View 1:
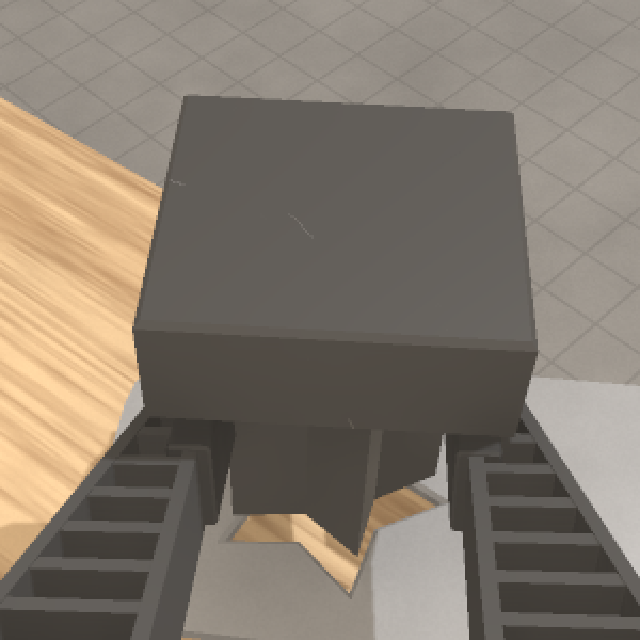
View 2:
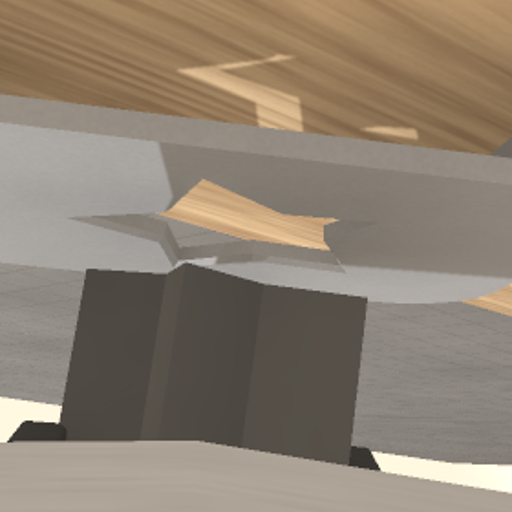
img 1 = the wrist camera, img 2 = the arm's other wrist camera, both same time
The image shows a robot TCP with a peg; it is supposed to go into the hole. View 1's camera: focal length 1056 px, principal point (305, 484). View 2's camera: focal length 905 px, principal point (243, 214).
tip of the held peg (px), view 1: (326, 468)
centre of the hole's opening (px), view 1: (327, 489)
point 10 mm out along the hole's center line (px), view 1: (326, 464)
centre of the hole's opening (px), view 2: (237, 236)
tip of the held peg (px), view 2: (233, 290)
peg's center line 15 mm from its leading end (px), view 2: (219, 388)
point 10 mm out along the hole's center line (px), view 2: (232, 299)
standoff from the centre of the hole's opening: 8 mm
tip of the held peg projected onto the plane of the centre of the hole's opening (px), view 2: (237, 236)
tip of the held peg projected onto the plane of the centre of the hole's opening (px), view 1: (327, 489)

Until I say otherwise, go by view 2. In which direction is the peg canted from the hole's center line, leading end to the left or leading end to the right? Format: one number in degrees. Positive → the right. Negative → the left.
4

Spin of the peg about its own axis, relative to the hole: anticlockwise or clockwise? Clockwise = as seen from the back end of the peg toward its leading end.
anticlockwise

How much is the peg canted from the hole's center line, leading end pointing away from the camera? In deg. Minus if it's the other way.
-5

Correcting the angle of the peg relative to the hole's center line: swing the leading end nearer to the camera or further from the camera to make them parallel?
further

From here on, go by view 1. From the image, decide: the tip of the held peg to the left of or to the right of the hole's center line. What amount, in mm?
0 mm
